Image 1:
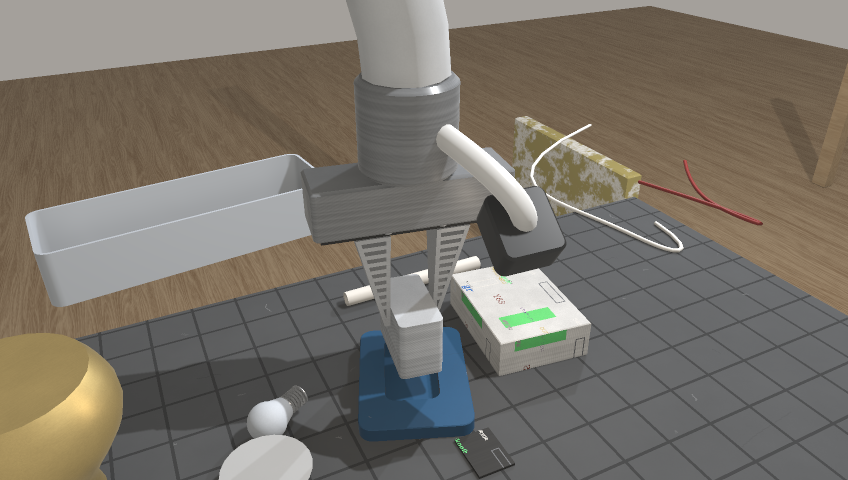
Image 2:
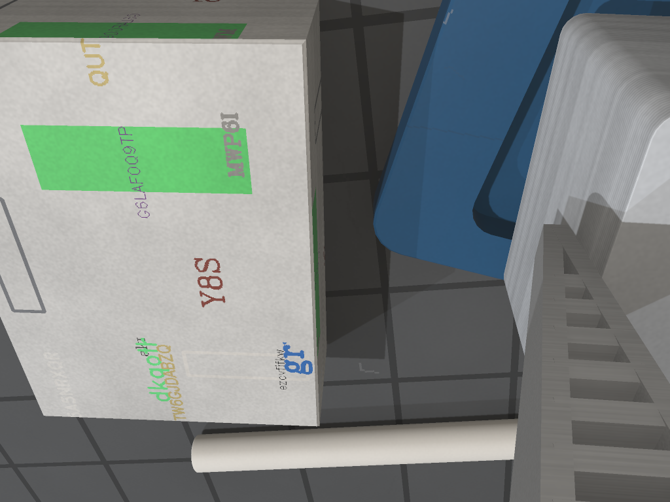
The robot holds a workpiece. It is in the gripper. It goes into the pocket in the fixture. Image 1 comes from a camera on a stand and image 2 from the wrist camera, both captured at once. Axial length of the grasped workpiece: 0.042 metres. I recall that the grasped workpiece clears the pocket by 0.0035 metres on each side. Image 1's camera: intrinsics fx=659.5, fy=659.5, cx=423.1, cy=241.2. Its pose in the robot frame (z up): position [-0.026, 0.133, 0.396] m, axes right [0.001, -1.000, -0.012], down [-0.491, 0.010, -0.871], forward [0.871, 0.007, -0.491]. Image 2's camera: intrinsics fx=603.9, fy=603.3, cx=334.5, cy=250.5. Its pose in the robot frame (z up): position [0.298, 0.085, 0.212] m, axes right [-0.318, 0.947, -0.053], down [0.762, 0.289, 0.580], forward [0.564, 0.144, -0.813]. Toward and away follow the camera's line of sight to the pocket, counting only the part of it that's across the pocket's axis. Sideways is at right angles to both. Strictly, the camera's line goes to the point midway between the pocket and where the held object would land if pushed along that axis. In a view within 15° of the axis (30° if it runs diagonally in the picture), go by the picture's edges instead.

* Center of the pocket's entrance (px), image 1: x=410, y=366
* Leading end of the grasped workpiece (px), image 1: x=410, y=349
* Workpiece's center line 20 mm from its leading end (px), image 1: x=409, y=325
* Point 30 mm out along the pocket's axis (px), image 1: x=409, y=331
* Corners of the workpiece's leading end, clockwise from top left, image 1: x=379, y=328, x=418, y=321, x=443, y=371, x=401, y=380
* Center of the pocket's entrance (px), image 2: x=611, y=117
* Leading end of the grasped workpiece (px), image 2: x=605, y=173
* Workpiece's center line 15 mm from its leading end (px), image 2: x=632, y=214
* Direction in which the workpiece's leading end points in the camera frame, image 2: [0.06, -0.57, 0.82]
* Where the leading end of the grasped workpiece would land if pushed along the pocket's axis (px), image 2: x=590, y=150
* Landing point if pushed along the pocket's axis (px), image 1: x=410, y=359

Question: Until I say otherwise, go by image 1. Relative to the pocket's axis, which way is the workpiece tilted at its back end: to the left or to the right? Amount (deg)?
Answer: 1 degree right

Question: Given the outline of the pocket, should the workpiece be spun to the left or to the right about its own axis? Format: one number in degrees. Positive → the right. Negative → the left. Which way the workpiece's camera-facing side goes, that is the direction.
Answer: -13

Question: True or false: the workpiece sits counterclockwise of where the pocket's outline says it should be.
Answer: True.

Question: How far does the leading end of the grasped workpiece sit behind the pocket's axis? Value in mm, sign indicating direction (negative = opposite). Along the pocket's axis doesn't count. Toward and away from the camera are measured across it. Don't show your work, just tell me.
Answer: 7.6

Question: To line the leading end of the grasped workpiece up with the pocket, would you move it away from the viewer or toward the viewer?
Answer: Toward
